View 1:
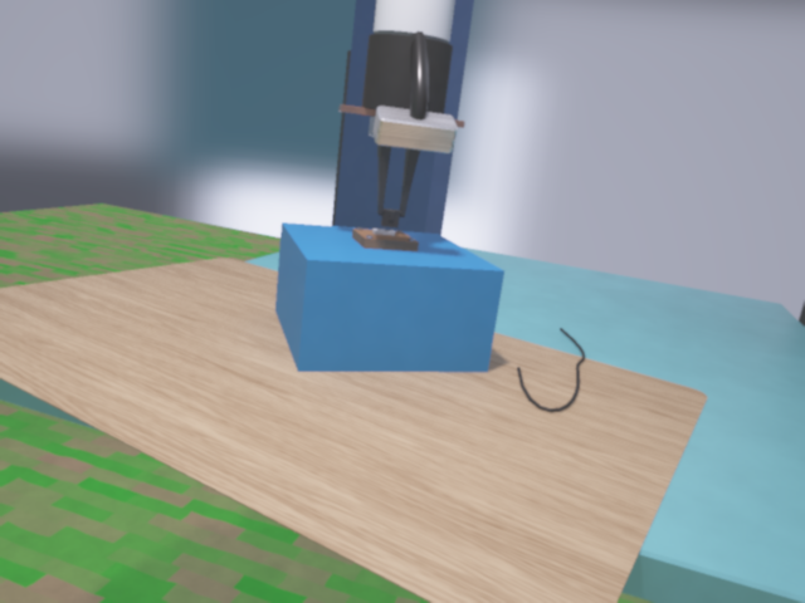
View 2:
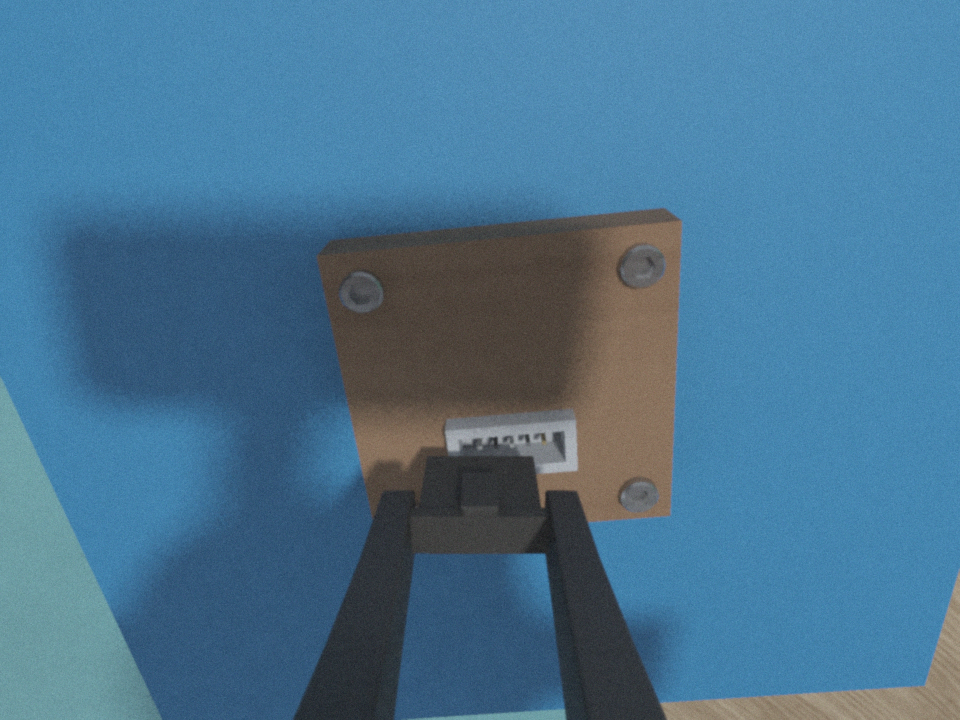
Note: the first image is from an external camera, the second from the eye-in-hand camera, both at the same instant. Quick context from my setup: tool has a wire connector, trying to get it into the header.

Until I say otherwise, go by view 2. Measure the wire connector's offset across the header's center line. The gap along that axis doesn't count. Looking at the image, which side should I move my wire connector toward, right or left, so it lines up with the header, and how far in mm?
Right, 5.0 mm
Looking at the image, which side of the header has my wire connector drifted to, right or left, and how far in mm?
Left, 5.0 mm
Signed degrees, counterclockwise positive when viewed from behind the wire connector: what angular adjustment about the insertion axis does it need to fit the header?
+6
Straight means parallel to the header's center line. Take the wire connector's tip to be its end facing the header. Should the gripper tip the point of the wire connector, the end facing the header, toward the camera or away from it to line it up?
Toward the camera
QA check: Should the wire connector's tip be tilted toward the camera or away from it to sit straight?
The tip should be tilted 4° toward the camera.
